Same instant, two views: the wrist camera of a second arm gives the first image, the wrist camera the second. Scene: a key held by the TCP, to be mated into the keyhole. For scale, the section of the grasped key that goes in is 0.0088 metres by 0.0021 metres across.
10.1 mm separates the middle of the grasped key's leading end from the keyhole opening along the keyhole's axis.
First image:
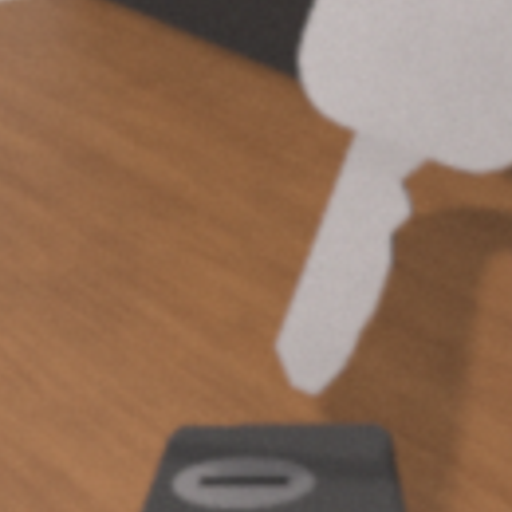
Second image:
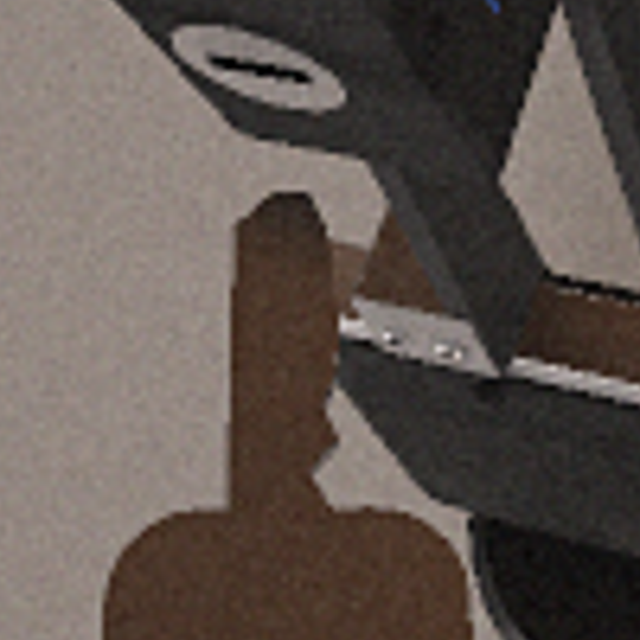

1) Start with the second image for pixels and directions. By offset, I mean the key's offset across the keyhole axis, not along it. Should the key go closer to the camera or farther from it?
Farther
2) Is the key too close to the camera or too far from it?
Too close
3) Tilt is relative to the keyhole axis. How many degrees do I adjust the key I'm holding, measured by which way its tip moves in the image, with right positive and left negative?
16.4°
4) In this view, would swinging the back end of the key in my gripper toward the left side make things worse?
No
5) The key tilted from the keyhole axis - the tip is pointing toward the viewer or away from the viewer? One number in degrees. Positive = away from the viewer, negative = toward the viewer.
14.6
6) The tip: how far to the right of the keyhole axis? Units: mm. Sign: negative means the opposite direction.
5.9
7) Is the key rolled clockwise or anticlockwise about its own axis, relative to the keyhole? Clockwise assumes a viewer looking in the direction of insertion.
Clockwise
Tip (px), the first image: [306, 389]
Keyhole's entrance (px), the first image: [243, 481]
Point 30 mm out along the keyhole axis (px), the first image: [235, 193]
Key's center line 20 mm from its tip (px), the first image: [378, 204]
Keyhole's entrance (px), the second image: [258, 68]
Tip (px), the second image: [291, 197]
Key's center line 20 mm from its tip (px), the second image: [289, 438]
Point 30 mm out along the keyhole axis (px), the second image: [129, 418]
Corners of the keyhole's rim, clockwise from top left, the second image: [201, 52], [304, 70], [315, 85], [214, 66]
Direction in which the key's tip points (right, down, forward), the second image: [-0.01, -0.89, 0.45]
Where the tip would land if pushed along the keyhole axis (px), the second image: [332, 82]
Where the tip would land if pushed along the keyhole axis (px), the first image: [308, 481]
